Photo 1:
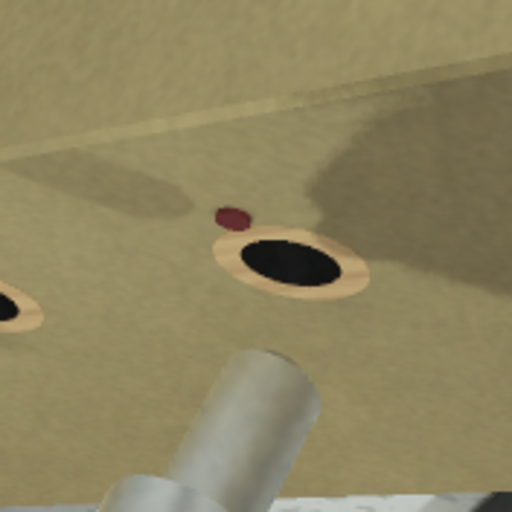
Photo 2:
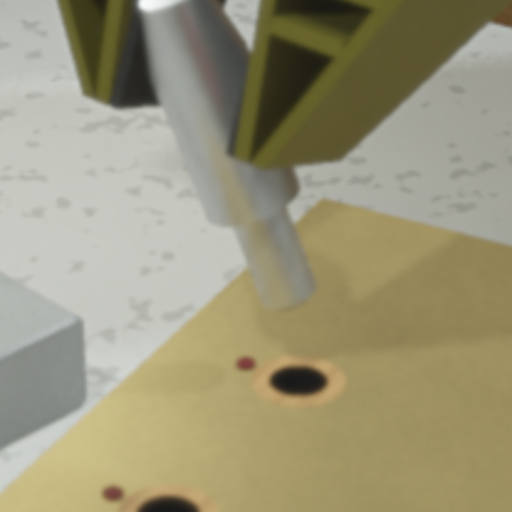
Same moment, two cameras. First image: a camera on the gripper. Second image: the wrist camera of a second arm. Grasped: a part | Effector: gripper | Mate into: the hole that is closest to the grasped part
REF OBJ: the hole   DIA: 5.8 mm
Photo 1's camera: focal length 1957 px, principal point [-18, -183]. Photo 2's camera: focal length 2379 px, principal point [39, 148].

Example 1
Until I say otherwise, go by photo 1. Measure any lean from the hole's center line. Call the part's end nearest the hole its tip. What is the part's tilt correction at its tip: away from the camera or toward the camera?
The tip needs 11° toward the camera.

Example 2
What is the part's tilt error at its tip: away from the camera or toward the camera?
The tip is off by 11° away from the camera.

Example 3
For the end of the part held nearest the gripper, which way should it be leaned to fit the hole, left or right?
right

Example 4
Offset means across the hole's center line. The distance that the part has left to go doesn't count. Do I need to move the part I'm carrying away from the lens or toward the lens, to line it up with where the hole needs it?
I need to move it away from the lens.

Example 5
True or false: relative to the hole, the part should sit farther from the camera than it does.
True
